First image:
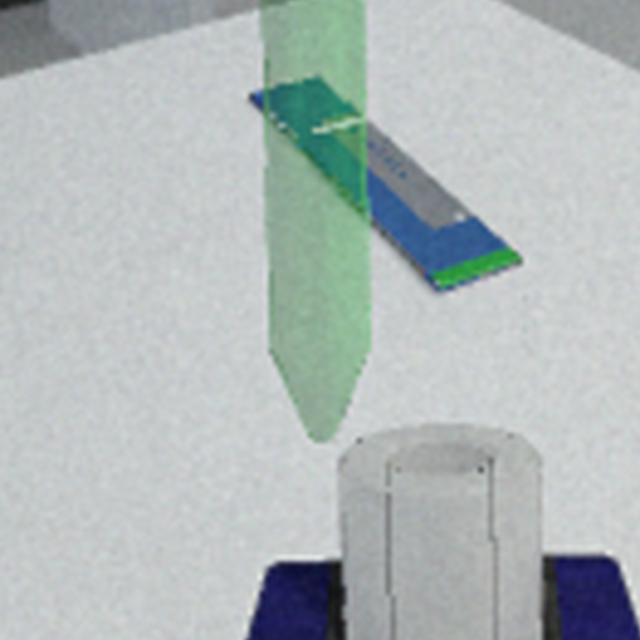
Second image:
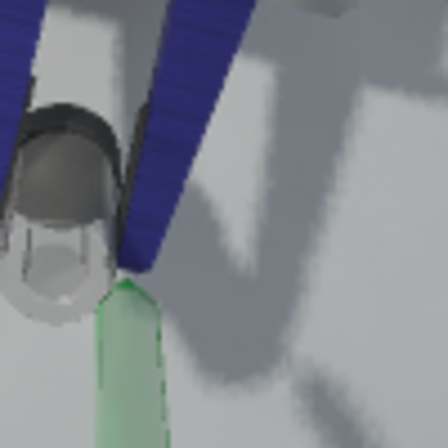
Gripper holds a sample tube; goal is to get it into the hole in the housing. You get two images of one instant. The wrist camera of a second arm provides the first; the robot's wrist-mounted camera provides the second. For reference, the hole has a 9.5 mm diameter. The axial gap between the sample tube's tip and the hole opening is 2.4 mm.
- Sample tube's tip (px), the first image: (322, 438)
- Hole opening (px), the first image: (439, 454)
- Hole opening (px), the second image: (55, 274)
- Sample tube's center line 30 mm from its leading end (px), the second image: (131, 417)
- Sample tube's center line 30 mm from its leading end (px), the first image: (314, 93)
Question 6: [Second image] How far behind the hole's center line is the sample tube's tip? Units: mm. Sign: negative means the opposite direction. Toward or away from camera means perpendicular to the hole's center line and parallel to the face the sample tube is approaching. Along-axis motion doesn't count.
0.1
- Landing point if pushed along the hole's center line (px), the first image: (323, 466)
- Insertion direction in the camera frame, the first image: [0.02, 1.00, 0.00]
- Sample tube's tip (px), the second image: (126, 284)
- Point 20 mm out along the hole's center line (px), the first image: (434, 229)
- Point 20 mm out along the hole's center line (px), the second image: (49, 354)
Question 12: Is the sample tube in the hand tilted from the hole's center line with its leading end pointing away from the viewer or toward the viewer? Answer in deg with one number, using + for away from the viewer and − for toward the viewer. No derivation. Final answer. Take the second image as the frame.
0
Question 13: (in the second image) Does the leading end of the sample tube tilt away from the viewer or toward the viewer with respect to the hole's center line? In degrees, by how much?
0°
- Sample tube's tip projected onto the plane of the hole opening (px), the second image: (125, 275)
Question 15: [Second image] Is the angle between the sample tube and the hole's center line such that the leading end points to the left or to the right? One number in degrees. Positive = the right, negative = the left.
0
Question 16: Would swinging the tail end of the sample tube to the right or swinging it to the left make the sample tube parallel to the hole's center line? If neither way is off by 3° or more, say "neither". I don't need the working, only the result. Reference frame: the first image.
neither
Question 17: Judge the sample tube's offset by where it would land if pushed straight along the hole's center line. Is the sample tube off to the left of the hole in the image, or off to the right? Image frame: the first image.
It's off to the left.
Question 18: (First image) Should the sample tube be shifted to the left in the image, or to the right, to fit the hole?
It should be shifted to the right.
